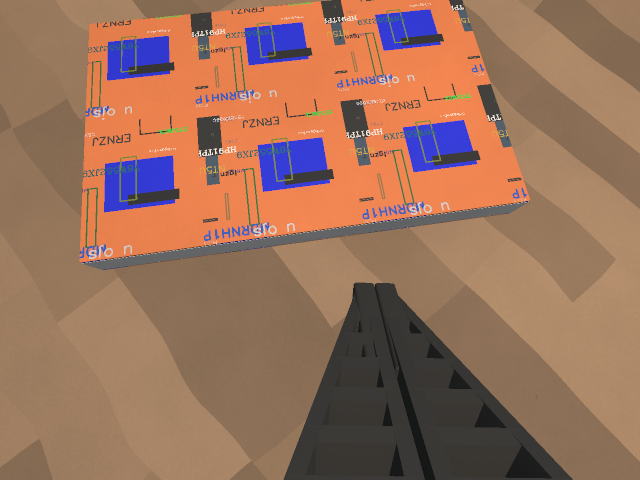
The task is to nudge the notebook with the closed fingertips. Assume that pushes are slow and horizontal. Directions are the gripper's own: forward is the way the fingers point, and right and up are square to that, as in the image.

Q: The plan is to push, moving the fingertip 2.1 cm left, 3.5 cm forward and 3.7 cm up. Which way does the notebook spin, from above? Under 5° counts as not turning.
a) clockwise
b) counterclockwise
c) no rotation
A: c
